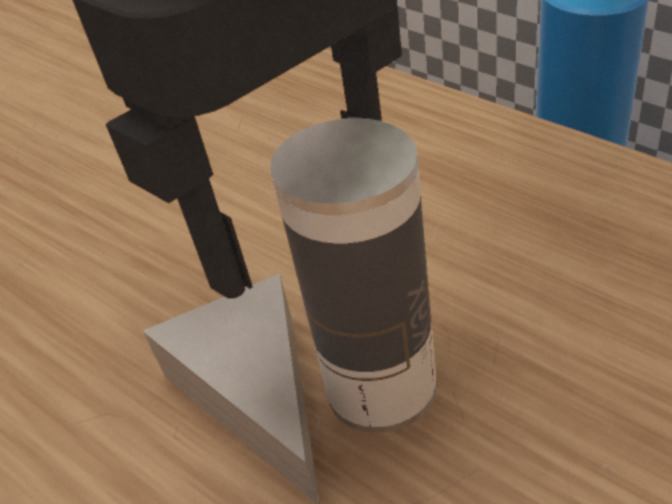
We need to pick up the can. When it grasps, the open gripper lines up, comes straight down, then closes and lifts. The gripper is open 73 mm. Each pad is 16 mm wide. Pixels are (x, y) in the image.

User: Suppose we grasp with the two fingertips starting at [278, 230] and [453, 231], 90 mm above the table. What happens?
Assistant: It's held firmly, and lifts cleanly.
